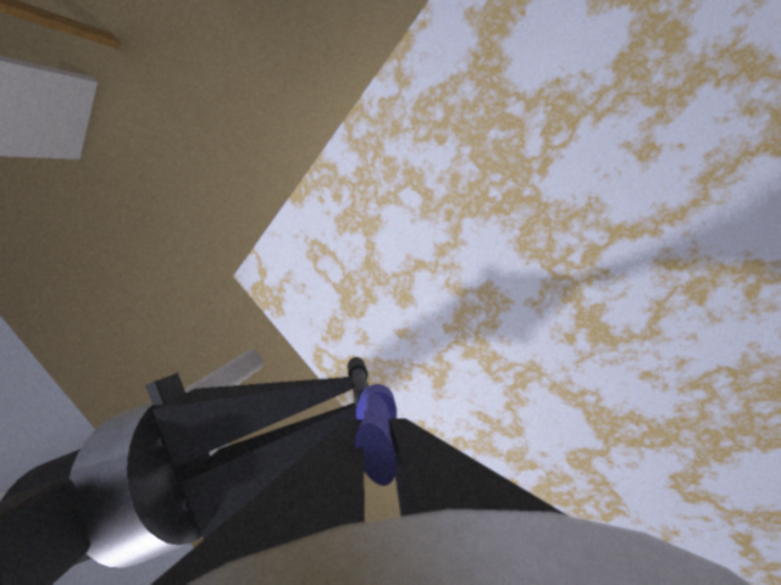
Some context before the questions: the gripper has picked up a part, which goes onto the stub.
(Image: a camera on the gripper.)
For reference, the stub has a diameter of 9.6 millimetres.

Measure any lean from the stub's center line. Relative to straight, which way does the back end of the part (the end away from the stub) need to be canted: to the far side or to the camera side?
Far side

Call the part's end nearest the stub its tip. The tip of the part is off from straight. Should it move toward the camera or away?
toward

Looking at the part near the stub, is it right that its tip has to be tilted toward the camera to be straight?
Yes

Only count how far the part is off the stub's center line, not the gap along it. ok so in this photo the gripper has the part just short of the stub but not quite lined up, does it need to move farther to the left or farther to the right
farther to the left

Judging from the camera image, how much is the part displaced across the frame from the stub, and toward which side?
6.1 mm toward the right

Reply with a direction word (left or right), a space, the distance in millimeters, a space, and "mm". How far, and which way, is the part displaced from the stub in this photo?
right 6.1 mm

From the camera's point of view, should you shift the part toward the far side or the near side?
The near side

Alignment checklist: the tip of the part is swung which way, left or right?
right
